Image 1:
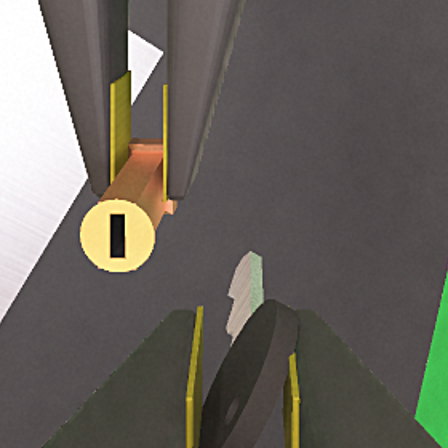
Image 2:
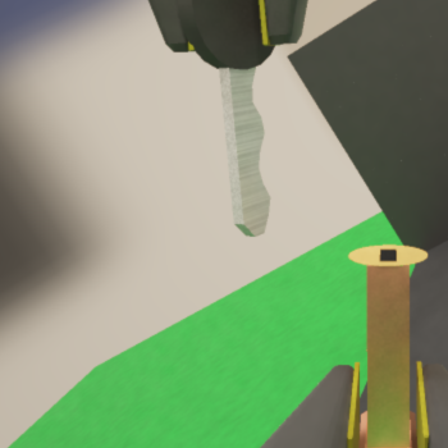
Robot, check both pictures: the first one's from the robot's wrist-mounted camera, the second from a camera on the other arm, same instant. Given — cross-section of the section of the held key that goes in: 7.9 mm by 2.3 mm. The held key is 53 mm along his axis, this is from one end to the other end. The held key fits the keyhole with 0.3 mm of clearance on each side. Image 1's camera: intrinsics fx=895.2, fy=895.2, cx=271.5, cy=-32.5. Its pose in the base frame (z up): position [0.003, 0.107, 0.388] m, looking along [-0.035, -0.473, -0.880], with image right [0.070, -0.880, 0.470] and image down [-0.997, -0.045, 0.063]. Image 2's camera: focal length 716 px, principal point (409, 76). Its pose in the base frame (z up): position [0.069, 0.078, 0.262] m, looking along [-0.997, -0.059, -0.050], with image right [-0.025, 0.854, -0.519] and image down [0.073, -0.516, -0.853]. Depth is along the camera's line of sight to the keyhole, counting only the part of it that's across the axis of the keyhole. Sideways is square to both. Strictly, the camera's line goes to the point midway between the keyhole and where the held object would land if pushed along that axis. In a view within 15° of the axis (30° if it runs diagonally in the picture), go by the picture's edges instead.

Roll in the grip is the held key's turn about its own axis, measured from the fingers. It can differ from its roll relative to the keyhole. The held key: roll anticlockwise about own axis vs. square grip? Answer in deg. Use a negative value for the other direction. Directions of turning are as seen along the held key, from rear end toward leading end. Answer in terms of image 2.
-29

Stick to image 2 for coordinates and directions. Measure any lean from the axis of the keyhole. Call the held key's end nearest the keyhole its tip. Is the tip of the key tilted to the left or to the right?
The tip is tilted to the right.

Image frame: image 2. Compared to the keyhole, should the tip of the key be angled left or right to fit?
Left.

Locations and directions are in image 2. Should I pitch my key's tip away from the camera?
No.

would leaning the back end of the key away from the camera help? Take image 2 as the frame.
yes

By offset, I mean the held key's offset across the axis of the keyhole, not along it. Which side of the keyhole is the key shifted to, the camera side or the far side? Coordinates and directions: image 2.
The far side, 5.9 mm.

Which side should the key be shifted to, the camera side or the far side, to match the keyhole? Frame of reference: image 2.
The camera side, 5.9 mm.

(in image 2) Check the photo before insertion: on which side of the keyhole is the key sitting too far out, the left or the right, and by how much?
The left, 23.6 mm

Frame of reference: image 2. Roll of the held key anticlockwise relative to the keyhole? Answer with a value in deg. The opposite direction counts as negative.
-29
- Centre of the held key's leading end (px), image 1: (244, 266)
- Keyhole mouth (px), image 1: (117, 235)
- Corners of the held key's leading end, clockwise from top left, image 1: (242, 257), (253, 263), (246, 275), (236, 269)
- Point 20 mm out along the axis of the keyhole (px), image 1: (89, 283)
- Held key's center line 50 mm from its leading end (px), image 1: (243, 423)
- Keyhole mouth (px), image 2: (388, 255)
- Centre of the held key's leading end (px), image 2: (255, 234)
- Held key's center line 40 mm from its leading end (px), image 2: (234, 13)
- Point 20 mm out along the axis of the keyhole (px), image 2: (388, 142)
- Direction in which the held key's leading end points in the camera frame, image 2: [0.08, 1.00, 0.05]
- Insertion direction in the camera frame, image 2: [0.00, 1.00, 0.01]
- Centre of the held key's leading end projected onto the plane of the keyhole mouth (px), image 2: (255, 250)
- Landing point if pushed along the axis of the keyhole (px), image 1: (246, 259)
